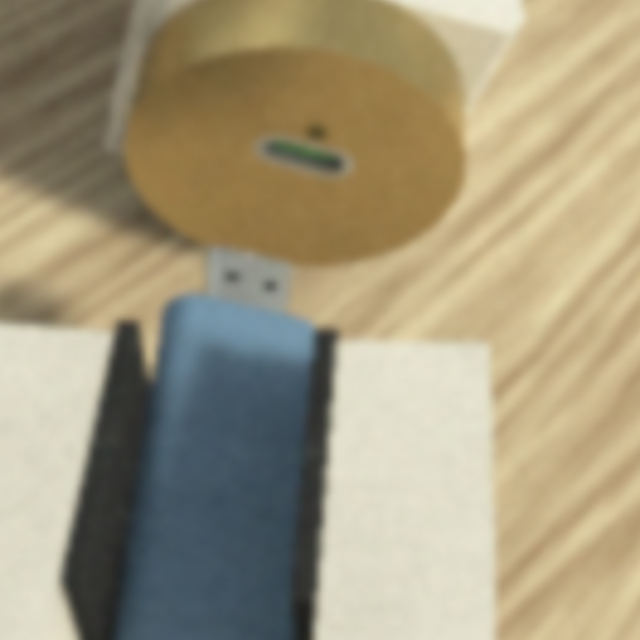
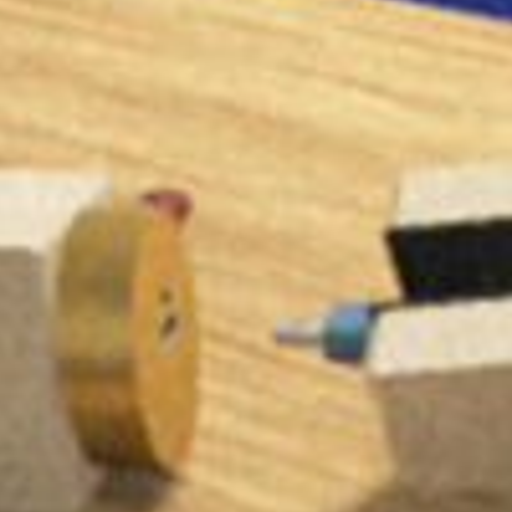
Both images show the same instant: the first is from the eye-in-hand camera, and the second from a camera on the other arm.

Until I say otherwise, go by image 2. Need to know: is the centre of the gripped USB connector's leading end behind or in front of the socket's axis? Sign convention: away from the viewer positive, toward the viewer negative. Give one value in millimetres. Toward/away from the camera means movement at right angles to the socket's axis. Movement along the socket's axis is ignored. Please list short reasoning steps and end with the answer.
Image 2: tip at [277, 330], socket at [168, 327]
Image 1: tip at [250, 260], socket at [304, 156]
Let g be the gap along the axis, d the offset away from image 2's camera, and s the offset downward in image 2
s ≈ 0.1 mm
In image 2 it looks 14.0 mm out along the axis: 0.97 g + 0.24 d = 14.0
In image 1 it looks -4.2 mm across the axis (right is positive): 0.84 d - 0.55 s = -4.2
Solving: g = 15.7 mm, d = -4.9 mm
So: -4.9
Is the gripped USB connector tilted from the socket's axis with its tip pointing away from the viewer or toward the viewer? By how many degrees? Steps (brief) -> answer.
If it were straight, the gripped USB connector would be seen about 79° from end-on
It's seen about 79° from end-on
Its rear end leans 79 - 79 = 0°
So: 0°
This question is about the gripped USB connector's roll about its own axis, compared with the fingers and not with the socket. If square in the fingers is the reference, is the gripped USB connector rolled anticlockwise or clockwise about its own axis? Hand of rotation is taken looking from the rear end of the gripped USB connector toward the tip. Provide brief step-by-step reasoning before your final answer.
Across its tip, its midline runs from [276, 321] to [278, 339]
Square in the fingers, that would run from [276, 323] to [279, 337]
So it's rolled about 20° clockwise
So: clockwise
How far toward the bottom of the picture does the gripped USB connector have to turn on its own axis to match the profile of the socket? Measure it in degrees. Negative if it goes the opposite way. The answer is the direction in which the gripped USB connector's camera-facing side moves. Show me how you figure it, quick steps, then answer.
Across its tip, its midline runs from [276, 321] to [278, 339]
Matched to the socket, that would run from [276, 321] to [278, 339]
So it's rolled about 0°
So: 0
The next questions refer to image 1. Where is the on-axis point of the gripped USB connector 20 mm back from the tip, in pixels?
[230, 442]
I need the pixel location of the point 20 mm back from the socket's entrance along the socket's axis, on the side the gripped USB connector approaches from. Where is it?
[290, 316]
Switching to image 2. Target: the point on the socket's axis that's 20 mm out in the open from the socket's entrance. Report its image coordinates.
[316, 330]
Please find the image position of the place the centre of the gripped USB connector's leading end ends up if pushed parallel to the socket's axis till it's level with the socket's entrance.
[158, 327]
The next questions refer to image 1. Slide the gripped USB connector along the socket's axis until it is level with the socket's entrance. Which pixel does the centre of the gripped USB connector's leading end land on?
[264, 136]
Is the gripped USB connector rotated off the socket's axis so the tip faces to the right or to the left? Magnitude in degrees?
0°
